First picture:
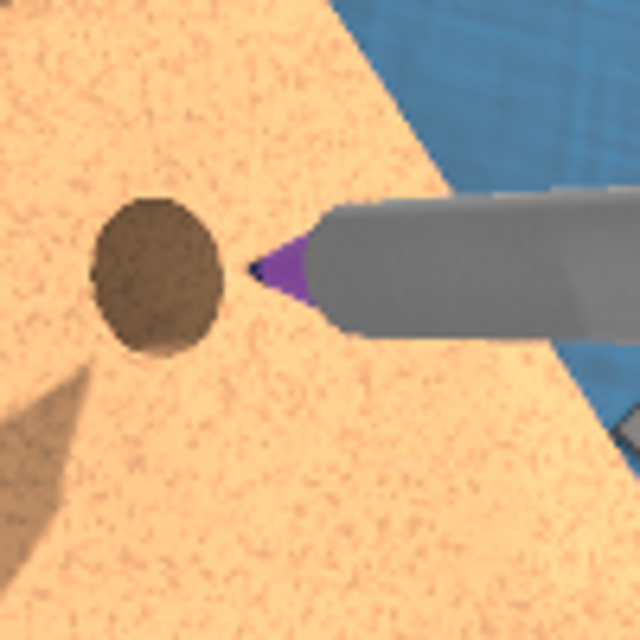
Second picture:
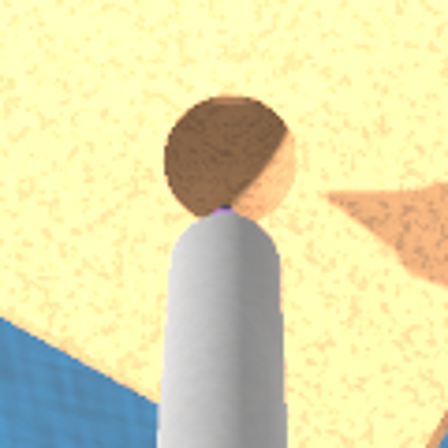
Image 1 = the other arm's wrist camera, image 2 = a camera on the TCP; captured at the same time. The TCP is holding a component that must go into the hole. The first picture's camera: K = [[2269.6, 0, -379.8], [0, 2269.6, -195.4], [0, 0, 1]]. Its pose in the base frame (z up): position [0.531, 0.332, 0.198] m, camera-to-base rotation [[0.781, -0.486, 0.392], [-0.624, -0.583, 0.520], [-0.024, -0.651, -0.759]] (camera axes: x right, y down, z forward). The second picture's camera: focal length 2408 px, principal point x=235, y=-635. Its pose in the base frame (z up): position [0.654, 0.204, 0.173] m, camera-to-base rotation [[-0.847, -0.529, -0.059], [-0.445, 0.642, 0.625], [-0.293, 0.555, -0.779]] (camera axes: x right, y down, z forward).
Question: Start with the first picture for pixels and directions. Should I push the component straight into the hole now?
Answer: Yes. It's lined up and straight, so slide it straight in.
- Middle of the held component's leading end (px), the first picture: x=250, y=270
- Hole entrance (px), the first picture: x=157, y=276
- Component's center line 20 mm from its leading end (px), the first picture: x=463, y=267
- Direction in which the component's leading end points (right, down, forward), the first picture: [-0.38, 0.20, 0.91]
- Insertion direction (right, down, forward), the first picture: [-0.38, 0.19, 0.91]
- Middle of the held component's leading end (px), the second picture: x=225, y=210
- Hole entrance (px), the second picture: x=230, y=160
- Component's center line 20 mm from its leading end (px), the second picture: x=224, y=322
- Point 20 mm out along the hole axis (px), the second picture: x=230, y=261
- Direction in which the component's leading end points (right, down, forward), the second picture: [0.00, -0.05, 1.00]
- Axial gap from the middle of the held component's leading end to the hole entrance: 10.3 mm
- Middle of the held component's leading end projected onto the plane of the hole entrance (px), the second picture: x=226, y=160
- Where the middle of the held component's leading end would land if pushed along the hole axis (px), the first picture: x=159, y=272
